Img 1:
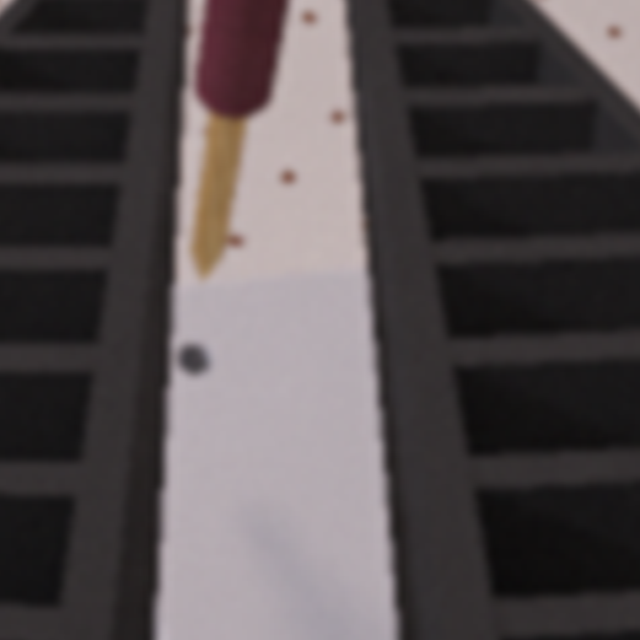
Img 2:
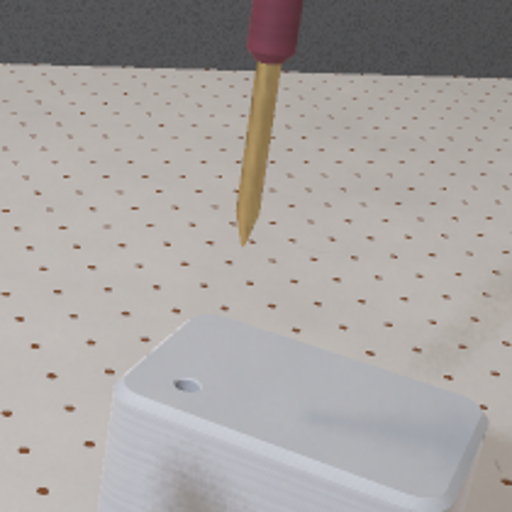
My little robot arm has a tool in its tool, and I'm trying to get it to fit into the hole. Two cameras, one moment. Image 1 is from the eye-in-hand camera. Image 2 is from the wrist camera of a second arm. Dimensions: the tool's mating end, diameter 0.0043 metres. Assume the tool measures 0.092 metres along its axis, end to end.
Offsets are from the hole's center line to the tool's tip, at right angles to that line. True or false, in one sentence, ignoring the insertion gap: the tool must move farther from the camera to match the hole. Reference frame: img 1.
True, it must move farther from the camera.

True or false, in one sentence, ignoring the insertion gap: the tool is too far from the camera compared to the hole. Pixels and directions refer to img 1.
False, it is not too far from the camera.

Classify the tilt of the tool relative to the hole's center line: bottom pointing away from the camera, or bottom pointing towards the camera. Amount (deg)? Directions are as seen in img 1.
2.5° towards

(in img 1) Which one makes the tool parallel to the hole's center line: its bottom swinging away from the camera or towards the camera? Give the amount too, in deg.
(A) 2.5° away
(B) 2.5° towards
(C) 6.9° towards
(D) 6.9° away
A

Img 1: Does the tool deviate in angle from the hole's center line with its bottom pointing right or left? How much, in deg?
0.8° left
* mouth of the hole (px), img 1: (194, 358)
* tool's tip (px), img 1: (202, 280)
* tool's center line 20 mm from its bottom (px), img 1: (218, 178)
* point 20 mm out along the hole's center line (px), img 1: (205, 282)
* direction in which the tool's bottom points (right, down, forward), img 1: [-0.10, 0.72, 0.68]
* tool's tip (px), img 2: (242, 246)
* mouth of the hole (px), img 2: (187, 384)
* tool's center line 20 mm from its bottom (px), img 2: (258, 138)
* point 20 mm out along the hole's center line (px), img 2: (202, 292)
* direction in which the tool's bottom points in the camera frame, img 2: [-0.10, 0.93, 0.36]
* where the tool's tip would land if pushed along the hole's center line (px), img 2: (215, 401)
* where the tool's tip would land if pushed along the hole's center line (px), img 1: (186, 405)

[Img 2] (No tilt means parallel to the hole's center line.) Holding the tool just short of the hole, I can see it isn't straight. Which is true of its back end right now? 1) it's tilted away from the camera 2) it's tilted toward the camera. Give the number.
1
